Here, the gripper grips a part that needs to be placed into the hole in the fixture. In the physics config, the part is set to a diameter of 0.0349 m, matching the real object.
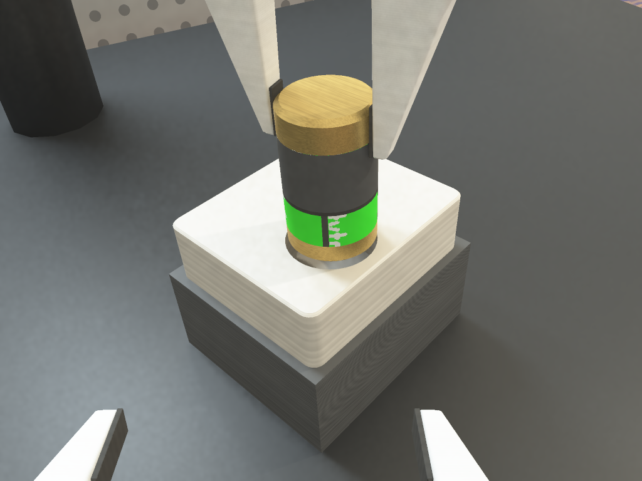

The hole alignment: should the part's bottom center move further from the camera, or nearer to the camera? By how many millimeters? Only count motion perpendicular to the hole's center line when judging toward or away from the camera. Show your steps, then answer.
Bottom at [332, 234], hole at [331, 237]
Gap along the axis ≈ 1.8 mm
Pushed straight in, it lands at [332, 238]
Its miss has a component of 0.5 px nearer to the camera
Scale that way ≈ 1.64 px/mm
Offset = 0.5 / 1.64 = 0.3 mm
Final answer: Further, 0.3 mm
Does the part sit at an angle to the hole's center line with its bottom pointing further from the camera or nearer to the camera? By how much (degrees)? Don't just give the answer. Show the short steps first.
If it were straight, the part would be seen about 50° from end-on
It's seen about 50° from end-on
Its top leans 50 - 50 = 0°
Final answer: 0°
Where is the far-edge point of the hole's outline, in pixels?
[329, 209]
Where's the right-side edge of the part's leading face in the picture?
[371, 232]
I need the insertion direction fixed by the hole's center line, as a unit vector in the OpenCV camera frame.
[0.05, 0.76, 0.65]
